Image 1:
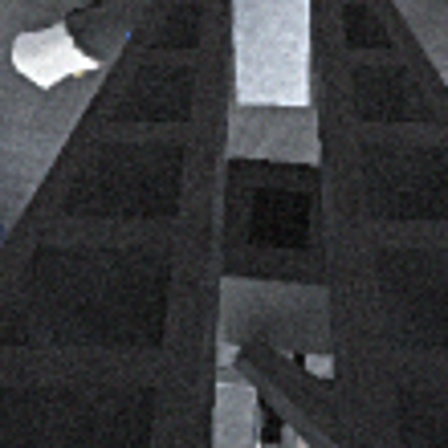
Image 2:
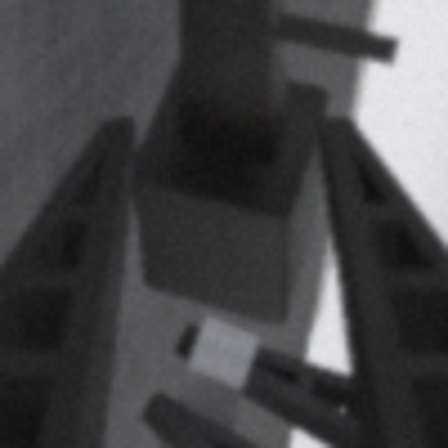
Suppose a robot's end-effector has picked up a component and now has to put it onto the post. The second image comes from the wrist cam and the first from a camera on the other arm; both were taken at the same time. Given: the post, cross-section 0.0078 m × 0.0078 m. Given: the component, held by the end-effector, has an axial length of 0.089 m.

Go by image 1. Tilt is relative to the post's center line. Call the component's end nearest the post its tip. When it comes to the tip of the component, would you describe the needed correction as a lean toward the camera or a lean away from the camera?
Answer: Away

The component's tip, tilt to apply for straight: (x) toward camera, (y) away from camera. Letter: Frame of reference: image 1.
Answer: y

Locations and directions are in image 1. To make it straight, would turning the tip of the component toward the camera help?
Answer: No

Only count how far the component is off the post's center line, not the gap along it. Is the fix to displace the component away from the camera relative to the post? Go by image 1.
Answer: No

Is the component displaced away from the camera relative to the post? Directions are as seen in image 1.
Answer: Yes

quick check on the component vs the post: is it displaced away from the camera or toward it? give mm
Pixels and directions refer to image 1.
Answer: away from the camera, 2.7 mm
